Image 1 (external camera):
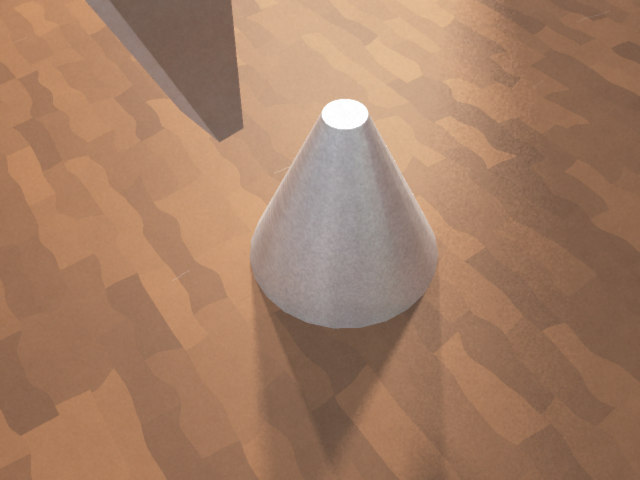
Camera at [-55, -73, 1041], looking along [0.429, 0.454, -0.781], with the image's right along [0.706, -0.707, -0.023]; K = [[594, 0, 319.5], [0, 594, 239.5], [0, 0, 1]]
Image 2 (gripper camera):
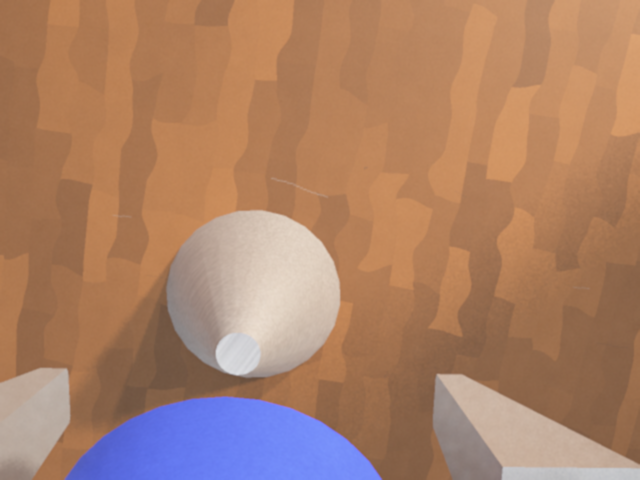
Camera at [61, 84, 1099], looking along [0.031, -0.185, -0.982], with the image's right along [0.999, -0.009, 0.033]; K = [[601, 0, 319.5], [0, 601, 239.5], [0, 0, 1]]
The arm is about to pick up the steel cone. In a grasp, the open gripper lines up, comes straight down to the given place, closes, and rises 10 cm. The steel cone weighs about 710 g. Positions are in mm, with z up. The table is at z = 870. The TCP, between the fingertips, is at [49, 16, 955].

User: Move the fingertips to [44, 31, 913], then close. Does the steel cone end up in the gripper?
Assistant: No

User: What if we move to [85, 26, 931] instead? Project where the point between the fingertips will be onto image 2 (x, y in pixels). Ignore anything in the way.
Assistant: [382, 326]

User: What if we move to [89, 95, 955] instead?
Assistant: [418, 76]
